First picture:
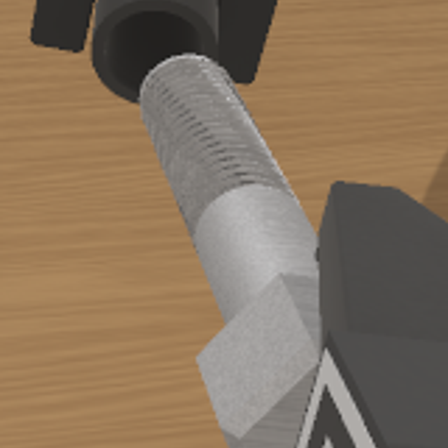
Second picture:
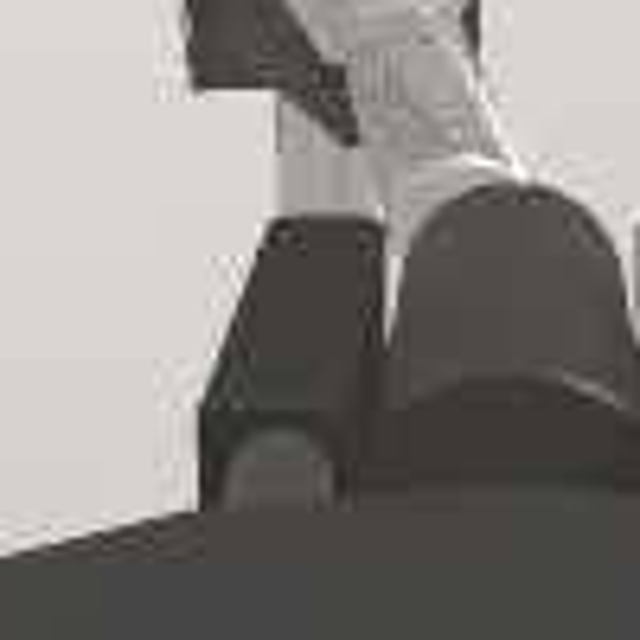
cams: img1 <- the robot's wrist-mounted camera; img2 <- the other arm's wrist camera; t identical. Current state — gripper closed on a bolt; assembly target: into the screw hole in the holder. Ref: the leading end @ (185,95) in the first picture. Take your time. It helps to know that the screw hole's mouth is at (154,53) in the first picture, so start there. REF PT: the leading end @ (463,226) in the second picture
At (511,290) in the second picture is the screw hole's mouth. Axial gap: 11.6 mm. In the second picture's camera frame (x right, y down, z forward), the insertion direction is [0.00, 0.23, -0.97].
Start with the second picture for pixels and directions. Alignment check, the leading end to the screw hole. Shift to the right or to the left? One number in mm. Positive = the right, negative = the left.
3.8
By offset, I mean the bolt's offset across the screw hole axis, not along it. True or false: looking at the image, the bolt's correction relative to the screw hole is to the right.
True
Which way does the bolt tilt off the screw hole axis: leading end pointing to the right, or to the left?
Right
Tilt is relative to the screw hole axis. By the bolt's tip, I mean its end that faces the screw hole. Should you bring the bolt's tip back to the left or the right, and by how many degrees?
The left, 10°
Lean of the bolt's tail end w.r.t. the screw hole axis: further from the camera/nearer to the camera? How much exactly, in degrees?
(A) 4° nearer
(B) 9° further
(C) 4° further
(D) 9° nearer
D
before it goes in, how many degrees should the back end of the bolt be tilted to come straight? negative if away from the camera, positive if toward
-9°
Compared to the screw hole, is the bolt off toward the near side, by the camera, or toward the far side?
Toward the near side, 1.5 mm.
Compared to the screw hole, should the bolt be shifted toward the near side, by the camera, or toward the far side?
Toward the far side, 1.5 mm.
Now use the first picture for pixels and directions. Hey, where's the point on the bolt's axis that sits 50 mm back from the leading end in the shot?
(288,313)
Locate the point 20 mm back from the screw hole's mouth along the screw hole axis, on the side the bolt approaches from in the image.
(150,137)
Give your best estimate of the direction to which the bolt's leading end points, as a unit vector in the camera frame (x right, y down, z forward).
[0.00, -0.38, 0.93]
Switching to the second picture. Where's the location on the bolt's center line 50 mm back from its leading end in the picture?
(390,7)
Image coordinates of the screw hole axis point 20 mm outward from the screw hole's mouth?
(511,217)
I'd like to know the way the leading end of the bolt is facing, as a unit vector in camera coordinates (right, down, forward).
[0.16, 0.39, -0.91]
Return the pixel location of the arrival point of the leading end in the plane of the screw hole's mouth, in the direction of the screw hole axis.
(460,269)
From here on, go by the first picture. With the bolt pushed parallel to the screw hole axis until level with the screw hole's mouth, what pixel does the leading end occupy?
(185,48)
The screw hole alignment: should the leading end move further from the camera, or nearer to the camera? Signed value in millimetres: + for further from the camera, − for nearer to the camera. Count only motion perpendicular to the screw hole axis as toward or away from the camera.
0.9
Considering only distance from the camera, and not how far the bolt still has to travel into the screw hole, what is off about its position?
It is too close to the camera
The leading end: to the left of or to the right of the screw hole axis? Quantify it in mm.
Right, 4.0 mm
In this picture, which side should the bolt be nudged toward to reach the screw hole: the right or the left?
It should be nudged toward the left.
